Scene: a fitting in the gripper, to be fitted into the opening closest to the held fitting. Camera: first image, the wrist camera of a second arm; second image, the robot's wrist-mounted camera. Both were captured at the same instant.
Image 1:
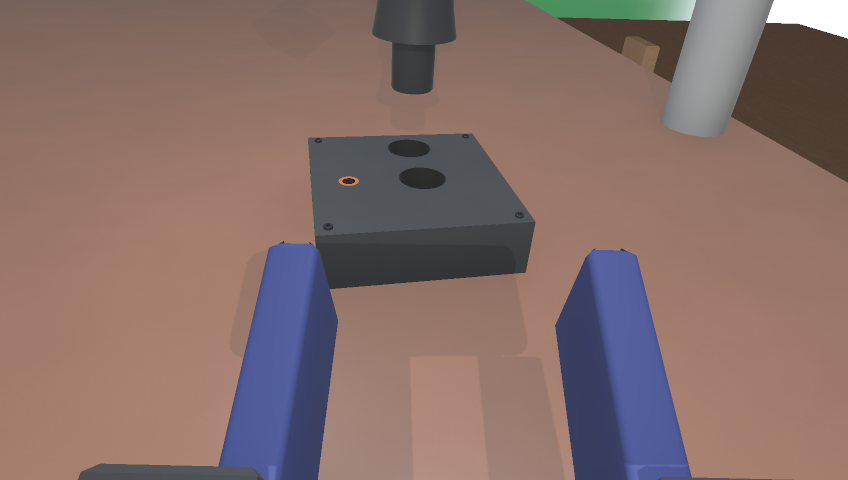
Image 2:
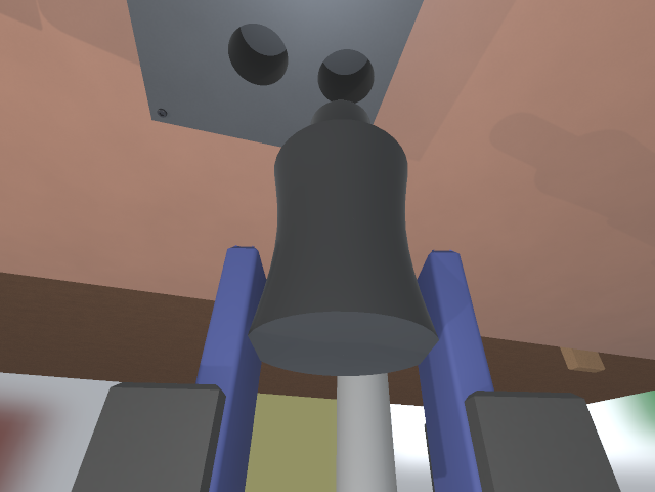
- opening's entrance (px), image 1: (409, 148)
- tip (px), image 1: (412, 88)
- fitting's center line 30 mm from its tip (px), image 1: (414, 25)
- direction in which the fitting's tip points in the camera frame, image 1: [-0.06, 0.83, 0.55]
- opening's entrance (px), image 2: (345, 79)
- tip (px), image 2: (340, 126)
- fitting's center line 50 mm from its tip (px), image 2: (340, 242)
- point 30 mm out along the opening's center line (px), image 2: (346, 122)
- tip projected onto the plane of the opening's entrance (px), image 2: (340, 76)
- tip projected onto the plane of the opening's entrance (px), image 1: (409, 150)
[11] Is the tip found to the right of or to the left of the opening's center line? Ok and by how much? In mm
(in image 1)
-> right, 0.2 mm
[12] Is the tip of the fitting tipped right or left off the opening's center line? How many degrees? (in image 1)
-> 0 degrees
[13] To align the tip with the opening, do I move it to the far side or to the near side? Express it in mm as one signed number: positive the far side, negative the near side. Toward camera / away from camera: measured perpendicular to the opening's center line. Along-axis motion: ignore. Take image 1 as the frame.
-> 2.5
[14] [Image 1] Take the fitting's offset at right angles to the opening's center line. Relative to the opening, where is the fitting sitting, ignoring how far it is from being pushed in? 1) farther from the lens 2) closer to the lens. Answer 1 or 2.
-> 2
